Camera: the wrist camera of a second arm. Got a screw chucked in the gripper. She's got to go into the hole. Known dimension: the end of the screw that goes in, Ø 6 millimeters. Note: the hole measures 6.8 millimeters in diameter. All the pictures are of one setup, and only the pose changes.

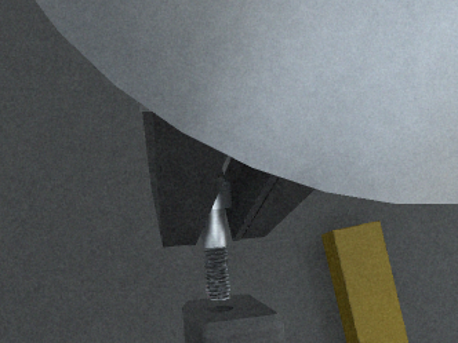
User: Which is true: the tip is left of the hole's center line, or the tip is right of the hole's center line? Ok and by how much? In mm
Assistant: 0.0 mm

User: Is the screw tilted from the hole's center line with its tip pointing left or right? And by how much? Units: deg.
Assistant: 0.0°

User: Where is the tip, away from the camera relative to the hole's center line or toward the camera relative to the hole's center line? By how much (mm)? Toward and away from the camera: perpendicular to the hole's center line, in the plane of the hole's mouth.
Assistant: 0.0 mm

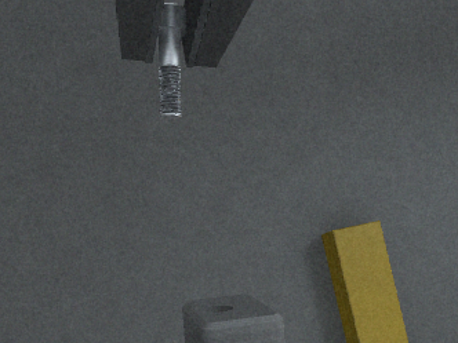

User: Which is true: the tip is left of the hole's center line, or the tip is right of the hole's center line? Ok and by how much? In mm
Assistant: left, 8.7 mm

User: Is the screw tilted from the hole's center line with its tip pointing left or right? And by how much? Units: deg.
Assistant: left, 3.8°

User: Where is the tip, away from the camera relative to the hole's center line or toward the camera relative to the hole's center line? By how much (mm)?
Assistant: away, 25.0 mm

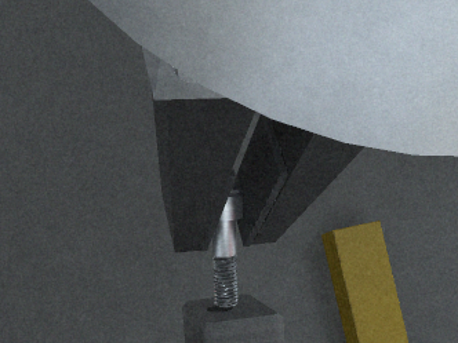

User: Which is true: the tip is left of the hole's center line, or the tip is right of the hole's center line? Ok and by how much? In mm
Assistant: right, 1.7 mm

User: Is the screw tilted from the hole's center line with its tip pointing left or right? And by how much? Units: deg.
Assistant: left, 2.0°

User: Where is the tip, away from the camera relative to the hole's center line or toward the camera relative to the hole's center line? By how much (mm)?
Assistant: away, 2.8 mm

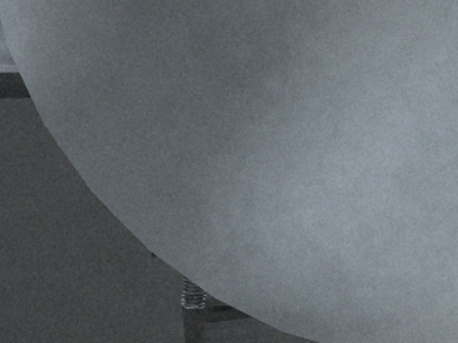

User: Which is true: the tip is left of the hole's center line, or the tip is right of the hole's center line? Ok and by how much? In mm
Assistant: left, 6.4 mm

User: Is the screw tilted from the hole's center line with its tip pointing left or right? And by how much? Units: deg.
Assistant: left, 8.9°

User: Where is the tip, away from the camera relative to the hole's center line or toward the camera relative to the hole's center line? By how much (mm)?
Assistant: toward, 1.4 mm

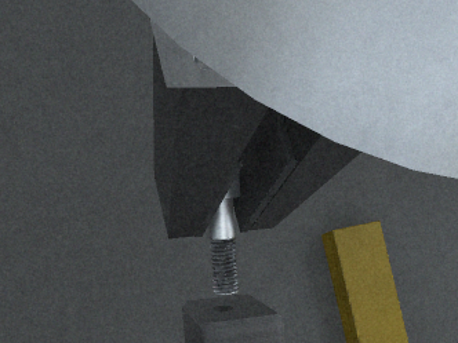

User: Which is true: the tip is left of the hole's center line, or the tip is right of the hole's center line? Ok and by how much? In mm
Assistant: right, 1.8 mm

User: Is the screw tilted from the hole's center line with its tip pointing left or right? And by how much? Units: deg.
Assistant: left, 0.3°

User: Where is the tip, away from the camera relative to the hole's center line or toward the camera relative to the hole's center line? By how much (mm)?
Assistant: toward, 6.3 mm

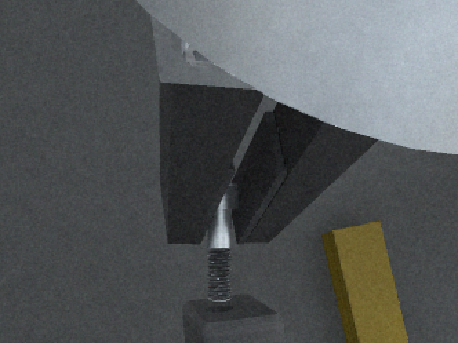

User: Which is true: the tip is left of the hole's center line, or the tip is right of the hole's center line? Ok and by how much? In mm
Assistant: right, 0.1 mm

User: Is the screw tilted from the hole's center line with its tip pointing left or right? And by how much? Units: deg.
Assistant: left, 4.0°

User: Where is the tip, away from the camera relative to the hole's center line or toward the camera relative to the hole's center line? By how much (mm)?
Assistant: 0.0 mm

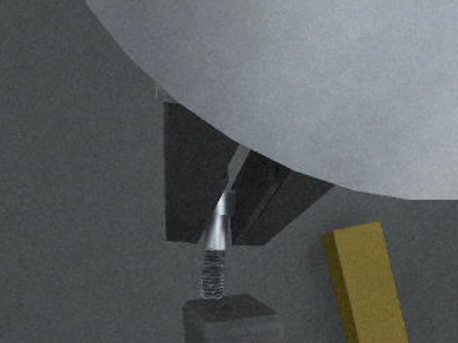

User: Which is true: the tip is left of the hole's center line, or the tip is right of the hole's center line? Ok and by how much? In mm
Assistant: left, 2.0 mm

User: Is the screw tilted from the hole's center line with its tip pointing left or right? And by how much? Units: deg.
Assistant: left, 8.6°

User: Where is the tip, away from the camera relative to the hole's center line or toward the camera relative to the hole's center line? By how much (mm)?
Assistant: away, 10.1 mm
